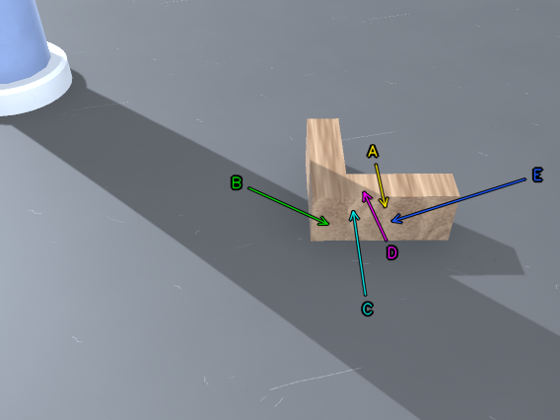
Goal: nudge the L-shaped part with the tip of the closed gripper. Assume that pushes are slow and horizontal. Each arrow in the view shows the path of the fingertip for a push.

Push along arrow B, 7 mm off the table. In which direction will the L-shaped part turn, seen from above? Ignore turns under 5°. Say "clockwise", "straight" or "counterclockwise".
counterclockwise
